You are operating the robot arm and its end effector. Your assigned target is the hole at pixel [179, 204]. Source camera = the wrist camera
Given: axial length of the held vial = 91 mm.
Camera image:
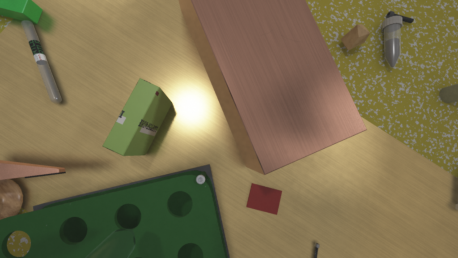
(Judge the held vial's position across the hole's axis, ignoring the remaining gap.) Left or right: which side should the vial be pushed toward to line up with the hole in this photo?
right
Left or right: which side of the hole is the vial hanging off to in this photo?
left
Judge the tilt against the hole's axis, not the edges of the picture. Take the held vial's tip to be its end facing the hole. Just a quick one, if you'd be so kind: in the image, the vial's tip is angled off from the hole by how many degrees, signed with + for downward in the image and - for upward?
-4°
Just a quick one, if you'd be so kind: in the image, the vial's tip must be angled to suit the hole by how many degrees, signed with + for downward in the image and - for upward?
+4°
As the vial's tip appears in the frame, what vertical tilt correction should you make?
Tip tilted down
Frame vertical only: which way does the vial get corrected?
Toward the top
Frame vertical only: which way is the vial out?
Toward the bottom
